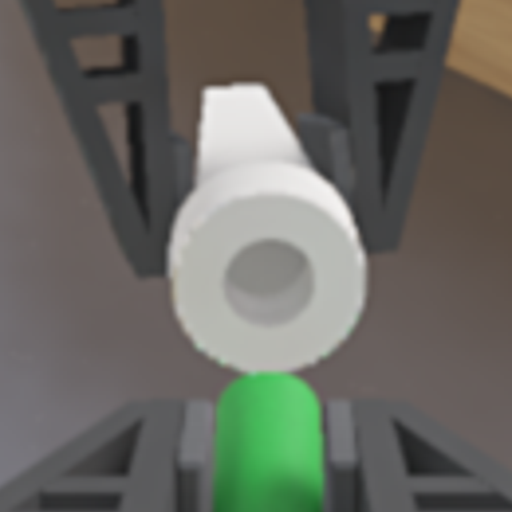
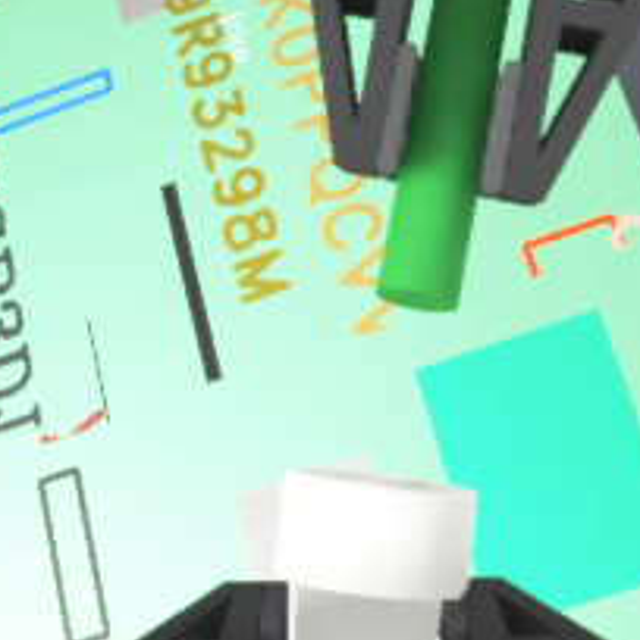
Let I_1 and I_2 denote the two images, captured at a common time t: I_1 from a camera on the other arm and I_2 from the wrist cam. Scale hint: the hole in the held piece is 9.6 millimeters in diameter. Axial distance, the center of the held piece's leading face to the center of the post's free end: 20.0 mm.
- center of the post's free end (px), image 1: [267, 415]
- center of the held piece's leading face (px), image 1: [269, 283]
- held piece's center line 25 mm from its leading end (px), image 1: [254, 205]
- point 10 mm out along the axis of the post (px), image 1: [267, 353]
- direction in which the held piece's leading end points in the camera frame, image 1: [0.07, 0.12, -0.99]
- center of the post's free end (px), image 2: [416, 300]
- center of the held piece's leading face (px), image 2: [381, 480]
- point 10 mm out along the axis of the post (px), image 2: [400, 389]
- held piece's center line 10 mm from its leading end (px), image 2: [370, 579]
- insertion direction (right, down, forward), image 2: [0.19, -0.93, 0.33]
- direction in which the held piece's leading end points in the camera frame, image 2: [0.12, -0.98, 0.17]
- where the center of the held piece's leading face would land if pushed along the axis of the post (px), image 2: [415, 296]
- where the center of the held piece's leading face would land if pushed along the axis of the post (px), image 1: [269, 397]
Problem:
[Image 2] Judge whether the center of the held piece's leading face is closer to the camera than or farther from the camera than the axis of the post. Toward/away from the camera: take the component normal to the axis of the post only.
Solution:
closer
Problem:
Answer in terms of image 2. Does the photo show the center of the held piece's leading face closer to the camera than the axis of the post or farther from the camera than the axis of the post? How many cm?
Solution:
0.19 cm closer
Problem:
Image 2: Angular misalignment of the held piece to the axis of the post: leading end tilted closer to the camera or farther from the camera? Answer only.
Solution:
closer
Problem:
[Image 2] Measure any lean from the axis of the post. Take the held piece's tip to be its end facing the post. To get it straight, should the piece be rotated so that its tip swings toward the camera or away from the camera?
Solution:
Away from the camera
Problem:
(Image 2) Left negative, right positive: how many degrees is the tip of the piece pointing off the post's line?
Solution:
-4°
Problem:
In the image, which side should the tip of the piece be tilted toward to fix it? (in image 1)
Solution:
Left
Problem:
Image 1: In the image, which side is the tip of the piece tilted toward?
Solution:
Right
